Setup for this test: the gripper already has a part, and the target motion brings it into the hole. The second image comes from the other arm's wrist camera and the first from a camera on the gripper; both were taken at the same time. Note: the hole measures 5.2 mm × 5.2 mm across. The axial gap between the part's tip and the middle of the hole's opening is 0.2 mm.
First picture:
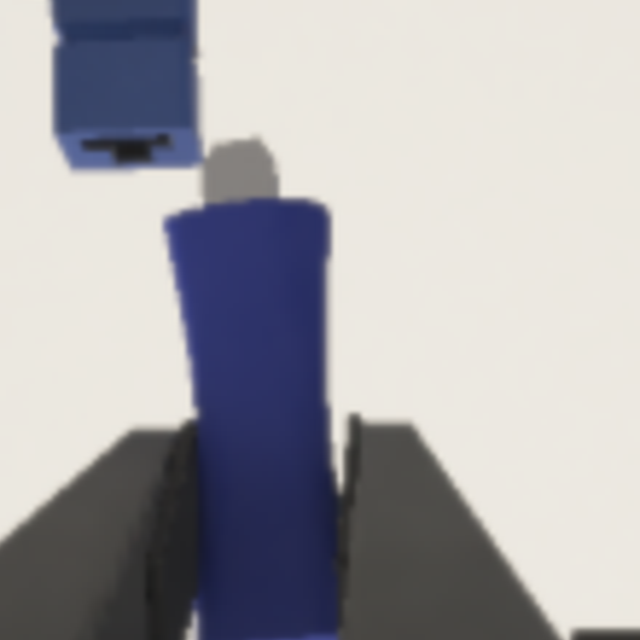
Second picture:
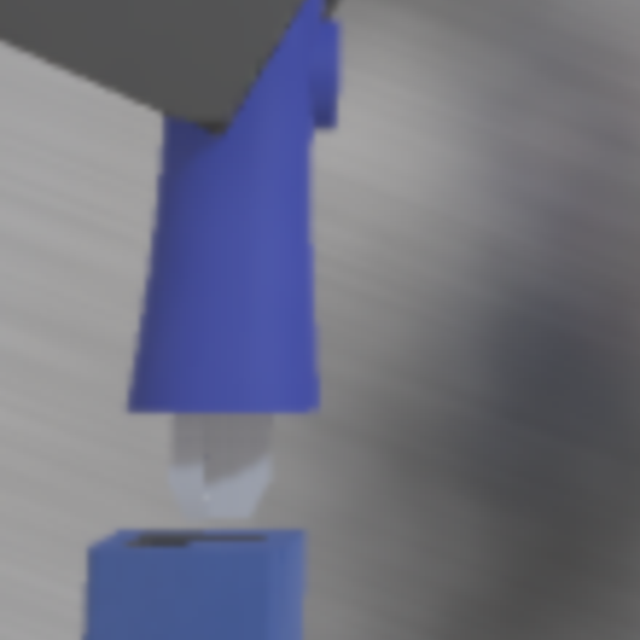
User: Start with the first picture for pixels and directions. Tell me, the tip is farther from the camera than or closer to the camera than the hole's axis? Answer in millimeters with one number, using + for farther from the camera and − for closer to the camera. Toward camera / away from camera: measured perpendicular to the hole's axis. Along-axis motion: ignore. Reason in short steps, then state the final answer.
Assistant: The first picture: tip at (242, 146), hole at (129, 150)
The second picture: tip at (217, 517), hole at (199, 538)
Let g be the gap along the axis, d the offset away from the first picture's camera, and s the offset to the right in the first picture
s ≈ 7.1 mm
In the first picture it looks -0.1 mm out along the axis: 0.95 g + 0.3 d - 0.01 s = -0.1
In the second picture it looks 0.8 mm across the axis (right is positive): 0.97 d + 0.25 s = 0.8
Solving: g = 0.3 mm, d = -1.0 mm
So: -1.0
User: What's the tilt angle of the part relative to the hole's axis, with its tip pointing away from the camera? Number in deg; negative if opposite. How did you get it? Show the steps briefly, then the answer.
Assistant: If it were straight, the part would be seen about 73° from end-on
It's seen about 72° from end-on
Its rear end leans 73 - 72 = 1° closer to the camera, so its tip points farther from the camera
So: 1
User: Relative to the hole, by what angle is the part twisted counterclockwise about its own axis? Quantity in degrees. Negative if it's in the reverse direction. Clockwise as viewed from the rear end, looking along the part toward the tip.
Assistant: 9
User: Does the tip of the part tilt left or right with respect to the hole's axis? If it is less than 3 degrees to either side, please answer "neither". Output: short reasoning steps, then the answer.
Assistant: Tip at (242, 146)
30 mm back along its center line: (278, 616)
If it were straight, that would be at (259, 618)
The difference has a component of 19.6 px right
At about 16.37 px/mm, that's 19.6 / 16.37 = 1.2 mm
Its rear end leans asin(1.2 / 30) = 2° that way, so its tip points left
So: neither
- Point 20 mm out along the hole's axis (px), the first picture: (138, 460)
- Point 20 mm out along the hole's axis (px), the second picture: (222, 82)
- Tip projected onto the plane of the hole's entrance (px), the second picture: (217, 522)
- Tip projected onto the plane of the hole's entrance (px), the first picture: (242, 143)
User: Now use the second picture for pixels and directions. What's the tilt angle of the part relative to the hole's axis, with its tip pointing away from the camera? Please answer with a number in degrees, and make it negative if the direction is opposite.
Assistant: -2
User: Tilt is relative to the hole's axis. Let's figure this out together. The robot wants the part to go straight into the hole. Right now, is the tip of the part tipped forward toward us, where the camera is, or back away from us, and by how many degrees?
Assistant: Forward toward us, 2 degrees.
